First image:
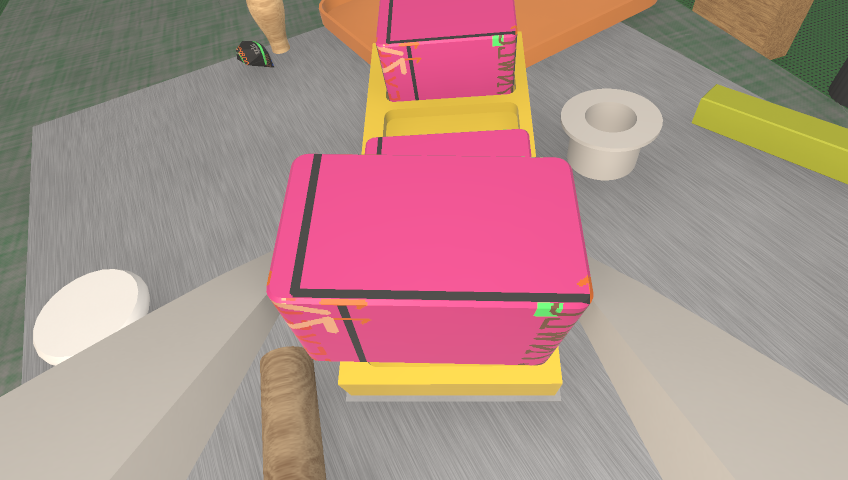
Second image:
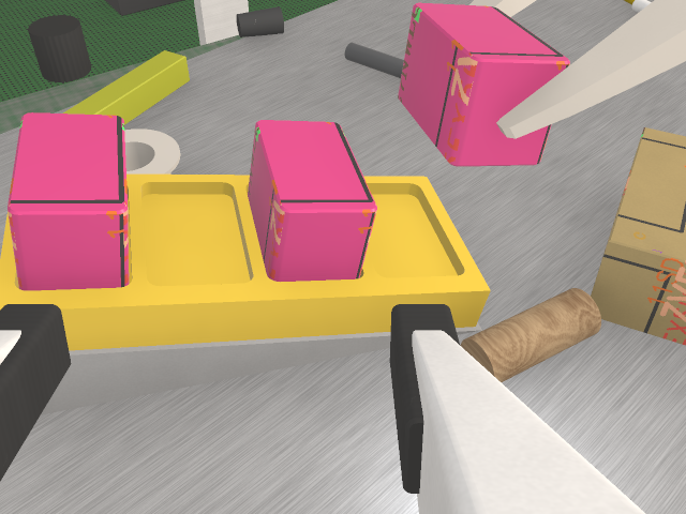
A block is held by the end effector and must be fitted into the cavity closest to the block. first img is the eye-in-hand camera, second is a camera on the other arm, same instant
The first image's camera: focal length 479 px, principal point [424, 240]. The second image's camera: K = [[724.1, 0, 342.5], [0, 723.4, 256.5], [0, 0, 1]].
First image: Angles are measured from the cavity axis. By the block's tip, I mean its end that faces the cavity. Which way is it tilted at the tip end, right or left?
left

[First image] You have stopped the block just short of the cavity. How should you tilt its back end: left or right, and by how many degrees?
Left, 6°

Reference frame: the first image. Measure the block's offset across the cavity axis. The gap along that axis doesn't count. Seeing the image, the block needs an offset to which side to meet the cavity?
The right

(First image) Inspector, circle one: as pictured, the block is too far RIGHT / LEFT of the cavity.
Left

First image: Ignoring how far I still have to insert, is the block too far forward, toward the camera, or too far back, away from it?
It's too far forward.

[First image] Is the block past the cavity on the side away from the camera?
No

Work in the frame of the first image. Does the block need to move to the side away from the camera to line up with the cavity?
Yes
